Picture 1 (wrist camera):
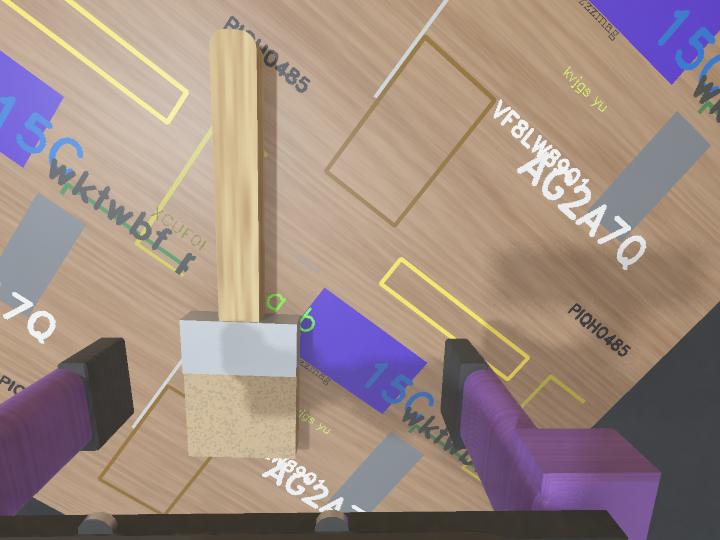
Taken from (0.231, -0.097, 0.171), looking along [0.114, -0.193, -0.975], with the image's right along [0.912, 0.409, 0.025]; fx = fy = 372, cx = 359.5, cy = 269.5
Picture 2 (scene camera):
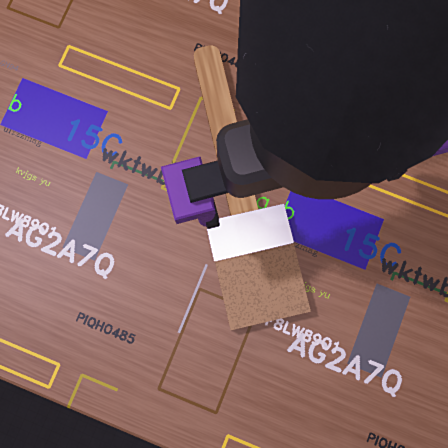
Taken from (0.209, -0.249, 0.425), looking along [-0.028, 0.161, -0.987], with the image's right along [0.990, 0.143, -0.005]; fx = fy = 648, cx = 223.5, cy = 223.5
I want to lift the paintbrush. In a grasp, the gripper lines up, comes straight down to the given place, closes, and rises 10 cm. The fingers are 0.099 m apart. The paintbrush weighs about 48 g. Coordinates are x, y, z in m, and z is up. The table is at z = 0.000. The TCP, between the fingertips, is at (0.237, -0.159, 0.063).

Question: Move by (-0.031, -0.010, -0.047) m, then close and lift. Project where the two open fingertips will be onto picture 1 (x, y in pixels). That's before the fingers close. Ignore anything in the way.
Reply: (115, 315) and (343, 316)

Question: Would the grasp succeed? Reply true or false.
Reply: false
